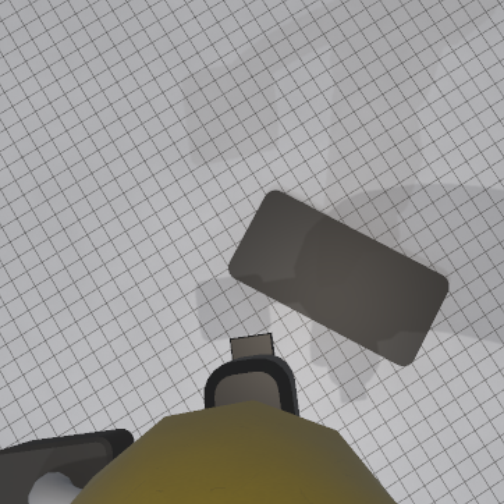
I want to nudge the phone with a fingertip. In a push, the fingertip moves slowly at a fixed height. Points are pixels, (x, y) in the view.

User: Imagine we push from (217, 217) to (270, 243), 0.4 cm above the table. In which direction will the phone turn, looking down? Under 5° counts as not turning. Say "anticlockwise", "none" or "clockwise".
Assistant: none
